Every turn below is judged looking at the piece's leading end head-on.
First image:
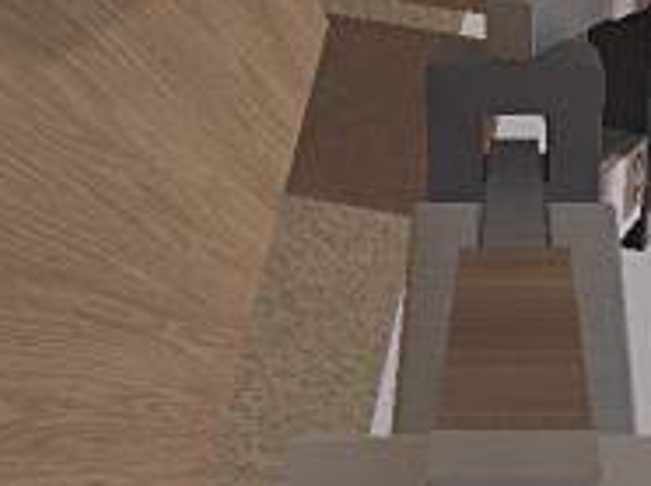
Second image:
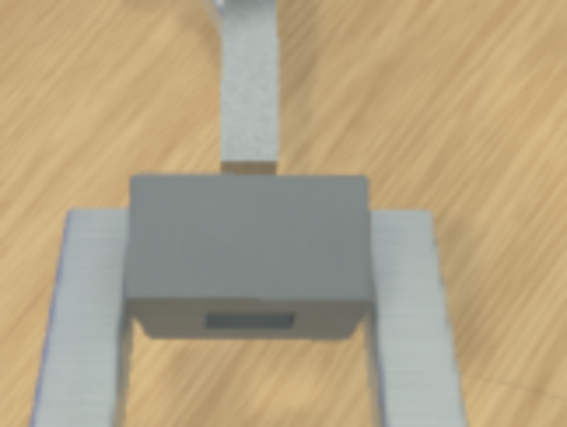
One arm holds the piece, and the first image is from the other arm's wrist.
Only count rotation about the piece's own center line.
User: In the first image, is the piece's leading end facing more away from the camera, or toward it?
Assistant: Toward
